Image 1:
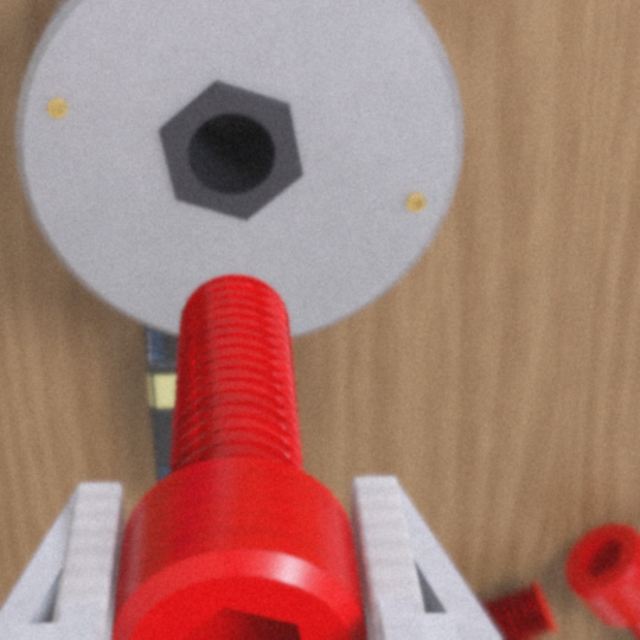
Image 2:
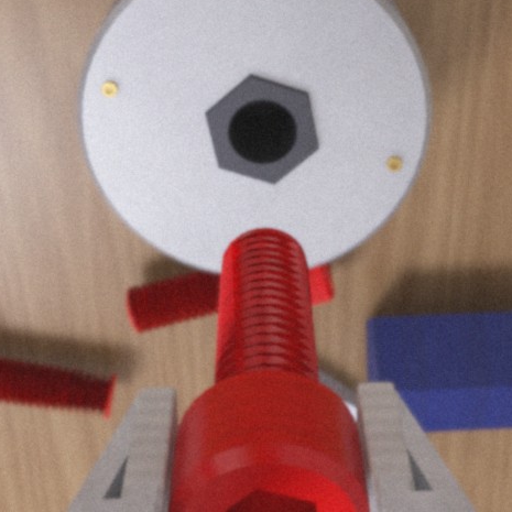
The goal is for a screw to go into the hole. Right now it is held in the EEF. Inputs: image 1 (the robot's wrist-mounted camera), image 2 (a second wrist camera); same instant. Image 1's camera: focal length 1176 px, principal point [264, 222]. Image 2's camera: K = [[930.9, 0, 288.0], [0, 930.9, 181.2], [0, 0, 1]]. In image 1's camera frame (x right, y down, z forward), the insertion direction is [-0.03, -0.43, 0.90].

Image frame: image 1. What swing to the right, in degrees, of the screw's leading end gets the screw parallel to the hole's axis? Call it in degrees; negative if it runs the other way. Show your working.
Leading end at [234, 319]
50 mm back along its center line: [238, 558]
If it were straight, that would be at [238, 557]
The difference has a component of 0.0 px to the left
At about 9.47 px/mm, that's 0.0 / 9.47 = 0.0 mm
Its back end leans asin(0.0 / 50) = 0° that way
Final answer: 0
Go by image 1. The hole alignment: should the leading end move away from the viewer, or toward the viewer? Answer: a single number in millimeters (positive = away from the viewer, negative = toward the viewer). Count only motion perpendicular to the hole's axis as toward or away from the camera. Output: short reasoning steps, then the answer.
Image 1: leading end at [234, 319], hole at [231, 154]
Image 2: leading end at [264, 263], hole at [262, 132]
Let g be the gap along the axis, d the offset away from image 1's camera, and s the offset to the right in image 1
s ≈ 0.0 mm
In image 1 it looks 23.7 mm out along the axis: 0.38 g + 0.93 d = 23.7
In image 2 it looks 23.9 mm out along the axis: 0.38 g - 0.93 d = 23.9
Solving: g = 62.6 mm, d = -0.1 mm
Final answer: 0.1
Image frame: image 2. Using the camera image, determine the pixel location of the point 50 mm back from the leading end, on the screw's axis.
[268, 451]
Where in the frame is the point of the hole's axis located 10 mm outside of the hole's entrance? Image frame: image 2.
[263, 148]
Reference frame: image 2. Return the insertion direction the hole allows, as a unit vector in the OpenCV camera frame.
[-0.03, -0.43, 0.90]
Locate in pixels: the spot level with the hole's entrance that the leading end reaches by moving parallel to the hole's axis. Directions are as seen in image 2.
[262, 132]
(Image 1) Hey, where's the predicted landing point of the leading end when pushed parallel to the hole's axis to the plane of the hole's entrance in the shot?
[231, 154]
